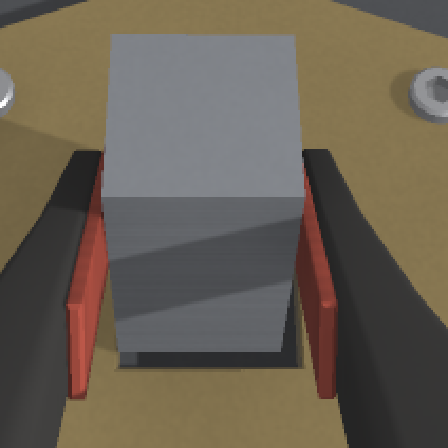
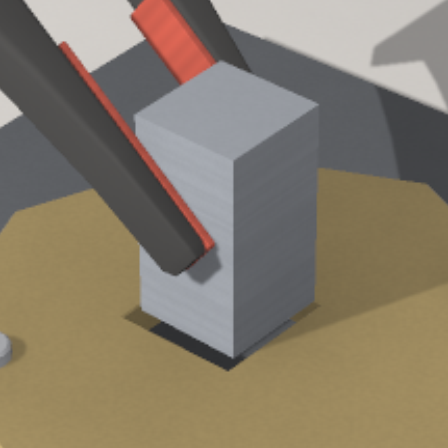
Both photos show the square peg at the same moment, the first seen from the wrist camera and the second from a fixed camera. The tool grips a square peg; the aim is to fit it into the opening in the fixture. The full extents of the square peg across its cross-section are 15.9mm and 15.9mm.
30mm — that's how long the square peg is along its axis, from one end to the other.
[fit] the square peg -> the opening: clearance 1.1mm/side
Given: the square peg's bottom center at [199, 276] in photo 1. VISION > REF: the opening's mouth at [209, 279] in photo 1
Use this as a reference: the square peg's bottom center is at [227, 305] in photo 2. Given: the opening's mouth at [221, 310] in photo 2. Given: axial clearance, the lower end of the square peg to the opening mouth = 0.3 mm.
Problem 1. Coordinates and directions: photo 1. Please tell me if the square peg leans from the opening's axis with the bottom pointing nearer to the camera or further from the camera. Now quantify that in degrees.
nearer, 1.3 deg
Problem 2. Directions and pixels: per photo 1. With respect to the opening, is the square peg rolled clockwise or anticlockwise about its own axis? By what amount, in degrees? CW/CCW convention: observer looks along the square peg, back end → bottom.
0.0 deg
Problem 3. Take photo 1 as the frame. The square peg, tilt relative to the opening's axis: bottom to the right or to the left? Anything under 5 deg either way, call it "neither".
neither
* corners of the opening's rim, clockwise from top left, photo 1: [124, 199], [292, 200], [302, 367], [116, 367]
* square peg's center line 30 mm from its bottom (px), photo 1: [203, 111]
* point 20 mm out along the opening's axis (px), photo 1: [213, 183]
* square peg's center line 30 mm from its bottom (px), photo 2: [226, 109]
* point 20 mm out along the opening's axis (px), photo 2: [217, 181]
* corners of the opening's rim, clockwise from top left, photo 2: [123, 316], [215, 253], [320, 303], [228, 369]
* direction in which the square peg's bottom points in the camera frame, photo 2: [0.08, 0.74, 0.67]
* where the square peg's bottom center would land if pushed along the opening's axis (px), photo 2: [227, 307]
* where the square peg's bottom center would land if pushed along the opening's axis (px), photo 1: [199, 277]
